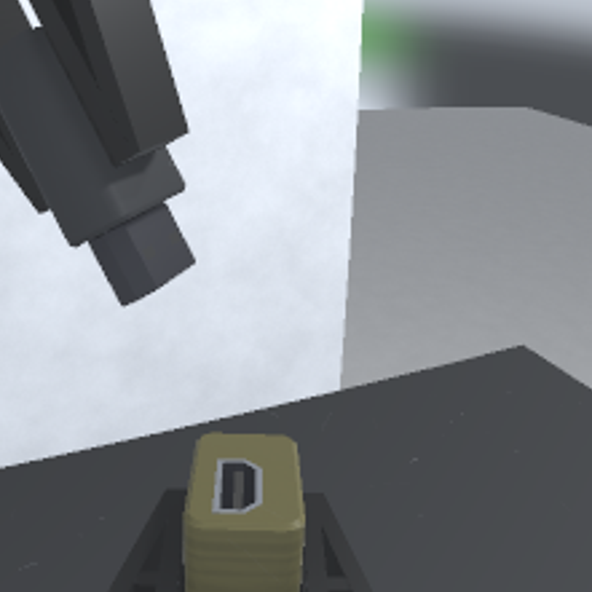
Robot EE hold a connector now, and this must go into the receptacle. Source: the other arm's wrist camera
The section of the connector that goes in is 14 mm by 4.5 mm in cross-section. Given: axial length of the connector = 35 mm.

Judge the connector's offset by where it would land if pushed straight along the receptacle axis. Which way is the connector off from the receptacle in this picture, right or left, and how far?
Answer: Left, 10.1 mm
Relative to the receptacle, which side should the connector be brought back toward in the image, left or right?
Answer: Right
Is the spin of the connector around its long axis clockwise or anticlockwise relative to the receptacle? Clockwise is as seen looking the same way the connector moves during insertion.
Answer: Clockwise
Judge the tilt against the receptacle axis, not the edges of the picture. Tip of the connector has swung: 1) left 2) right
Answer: 2
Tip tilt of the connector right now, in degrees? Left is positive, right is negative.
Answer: -28°
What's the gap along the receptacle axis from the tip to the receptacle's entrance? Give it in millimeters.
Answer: 31.0 mm
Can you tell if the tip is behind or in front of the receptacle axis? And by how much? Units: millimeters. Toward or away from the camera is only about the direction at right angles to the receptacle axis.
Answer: 4.6 mm in front
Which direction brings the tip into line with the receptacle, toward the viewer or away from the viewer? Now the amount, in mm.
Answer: 4.6 mm away
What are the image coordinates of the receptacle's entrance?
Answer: x=238, y=484
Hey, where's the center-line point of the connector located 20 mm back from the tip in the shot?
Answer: x=91, y=140
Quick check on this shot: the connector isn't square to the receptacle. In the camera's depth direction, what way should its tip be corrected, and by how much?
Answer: Away from the camera, 6°
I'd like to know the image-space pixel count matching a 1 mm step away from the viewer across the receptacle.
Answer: 3.3
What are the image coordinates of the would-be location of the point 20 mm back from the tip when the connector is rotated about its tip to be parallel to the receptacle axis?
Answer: x=167, y=120
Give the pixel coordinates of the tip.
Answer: x=165, y=281
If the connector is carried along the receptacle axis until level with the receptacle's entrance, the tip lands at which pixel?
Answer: x=167, y=499
